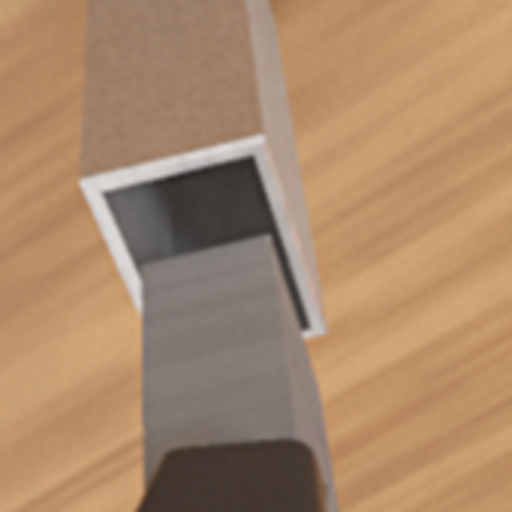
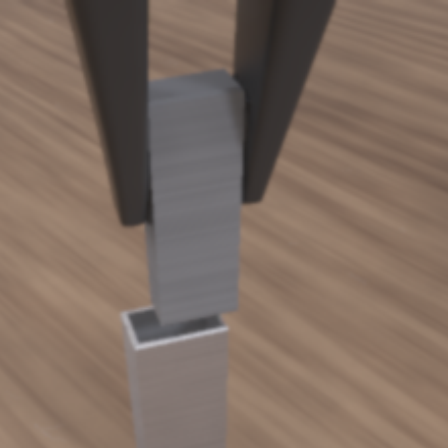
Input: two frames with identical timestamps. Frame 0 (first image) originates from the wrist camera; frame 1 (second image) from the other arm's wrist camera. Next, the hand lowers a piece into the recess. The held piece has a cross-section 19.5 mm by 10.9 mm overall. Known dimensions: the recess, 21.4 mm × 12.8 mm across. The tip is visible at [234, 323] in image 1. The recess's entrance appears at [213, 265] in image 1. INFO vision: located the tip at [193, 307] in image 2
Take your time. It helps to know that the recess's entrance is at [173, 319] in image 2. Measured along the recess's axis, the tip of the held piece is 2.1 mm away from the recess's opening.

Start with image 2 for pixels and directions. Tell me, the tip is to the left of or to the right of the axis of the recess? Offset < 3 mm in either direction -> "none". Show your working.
Tip at [193, 307], recess at [173, 319]
Gap along the axis ≈ 2.1 mm
Pushed straight in, it lands at [193, 314]
Its miss has a component of 20.6 px to the right
Scale that way ≈ 3.96 px/mm
Offset = 20.6 / 3.96 = 5.2 mm
Answer: right
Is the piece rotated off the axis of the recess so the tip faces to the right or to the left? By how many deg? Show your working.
Tip at [193, 307]
50 mm back along its center line: [188, 98]
If it were straight, that would be at [188, 98]
The difference has a component of 0.0 px to the left
At about 5.04 px/mm, that's 0.0 / 5.04 = 0.0 mm
Its rear end leans asin(0.0 / 50) = 0° that way
Answer: 0 degrees
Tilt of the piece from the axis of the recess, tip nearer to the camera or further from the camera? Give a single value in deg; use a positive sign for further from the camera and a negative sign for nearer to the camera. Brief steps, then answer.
If it were straight, the piece would be seen about 54° from end-on
It's seen about 54° from end-on
Its rear end leans 54 - 54 = 0°
Answer: 0
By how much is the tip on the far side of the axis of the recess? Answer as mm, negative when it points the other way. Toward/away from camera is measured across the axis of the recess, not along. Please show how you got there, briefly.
Image 2: tip at [193, 307], recess at [173, 319]
Image 1: tip at [234, 323], recess at [213, 265]
Let g be the gap along the axis, d the offset away from image 2's camera, and s the offset to the right in image 2
s ≈ 5.2 mm
In image 2 it looks 2.6 mm out along the axis: 0.8 g + 0.6 d - 0.01 s = 2.6
In image 1 it looks 1.4 mm across the axis (right is positive): 1.0 d - 0.05 s = 1.4
Solving: g = 2.1 mm, d = 1.7 mm
Answer: +1.7
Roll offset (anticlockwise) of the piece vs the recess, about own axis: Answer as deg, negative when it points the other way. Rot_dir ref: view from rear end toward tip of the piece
0
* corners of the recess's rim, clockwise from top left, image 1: [99, 191], [254, 153], [312, 329], [177, 364]
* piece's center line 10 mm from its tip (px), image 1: [242, 408]
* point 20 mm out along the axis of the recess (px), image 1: [227, 442]
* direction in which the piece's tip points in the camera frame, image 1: [-0.21, -0.62, 0.76]
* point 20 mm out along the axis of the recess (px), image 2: [169, 248]
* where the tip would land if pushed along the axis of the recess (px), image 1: [233, 307]
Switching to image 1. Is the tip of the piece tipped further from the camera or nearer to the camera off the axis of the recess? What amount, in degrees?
0 degrees
